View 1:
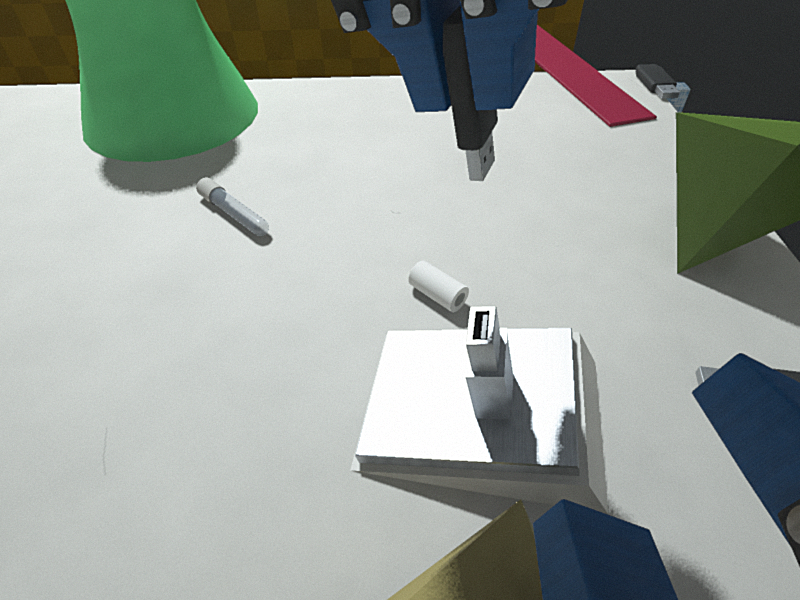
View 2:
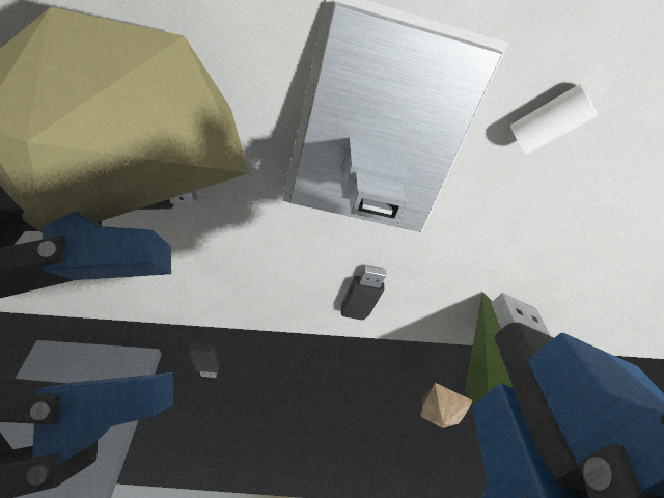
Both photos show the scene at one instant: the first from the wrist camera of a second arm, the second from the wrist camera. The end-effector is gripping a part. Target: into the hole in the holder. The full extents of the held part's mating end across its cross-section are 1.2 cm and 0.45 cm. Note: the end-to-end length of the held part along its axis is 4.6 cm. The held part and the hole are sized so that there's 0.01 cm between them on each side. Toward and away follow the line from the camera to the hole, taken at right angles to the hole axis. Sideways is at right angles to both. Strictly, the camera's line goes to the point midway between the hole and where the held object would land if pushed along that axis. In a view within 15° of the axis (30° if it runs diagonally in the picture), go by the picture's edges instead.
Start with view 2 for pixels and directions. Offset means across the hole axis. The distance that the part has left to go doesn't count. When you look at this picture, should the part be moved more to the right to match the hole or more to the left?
left
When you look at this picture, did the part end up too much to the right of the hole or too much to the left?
right
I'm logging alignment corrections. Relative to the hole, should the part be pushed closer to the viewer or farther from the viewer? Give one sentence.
It should be pushed closer to the viewer.
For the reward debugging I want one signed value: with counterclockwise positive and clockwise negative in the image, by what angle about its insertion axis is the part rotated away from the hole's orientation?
-14.0°
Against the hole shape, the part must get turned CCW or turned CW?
CCW
